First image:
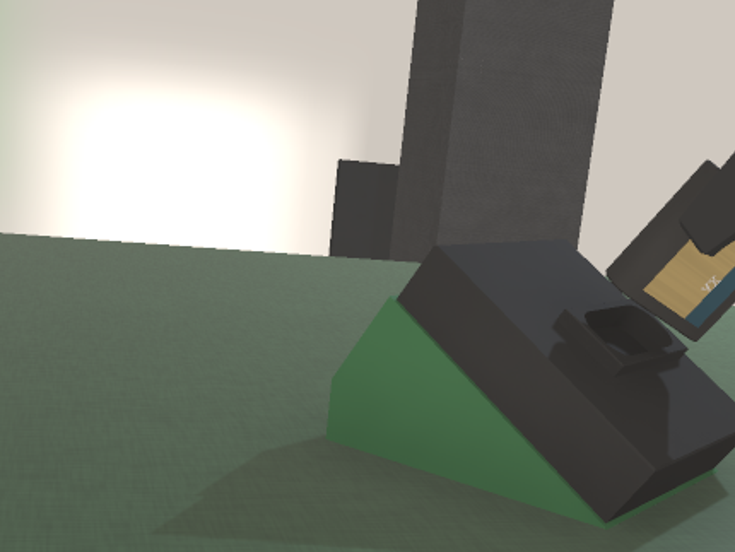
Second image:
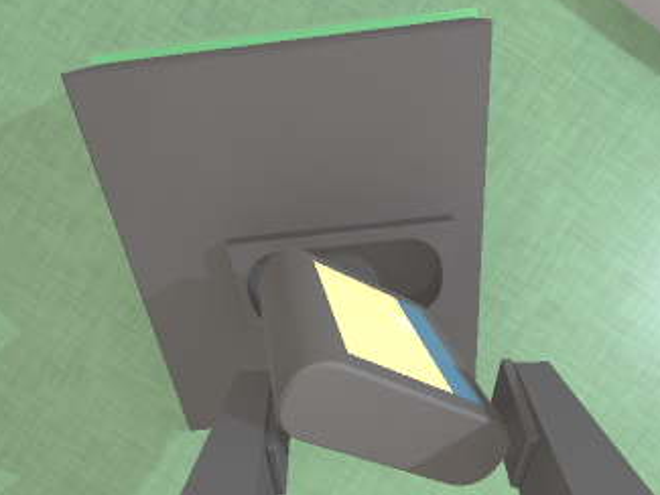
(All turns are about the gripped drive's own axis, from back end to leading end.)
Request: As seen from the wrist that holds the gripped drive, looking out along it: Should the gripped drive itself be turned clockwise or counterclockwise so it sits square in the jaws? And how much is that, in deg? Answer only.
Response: 31° counterclockwise
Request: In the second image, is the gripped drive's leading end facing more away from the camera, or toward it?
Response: Away
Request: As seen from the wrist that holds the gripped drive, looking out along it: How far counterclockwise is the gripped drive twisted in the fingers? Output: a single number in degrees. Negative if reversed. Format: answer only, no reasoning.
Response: -31
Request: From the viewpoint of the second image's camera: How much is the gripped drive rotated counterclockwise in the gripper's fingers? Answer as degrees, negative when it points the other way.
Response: -31
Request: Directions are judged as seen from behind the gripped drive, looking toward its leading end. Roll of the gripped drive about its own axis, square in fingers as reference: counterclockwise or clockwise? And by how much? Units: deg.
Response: 31° clockwise
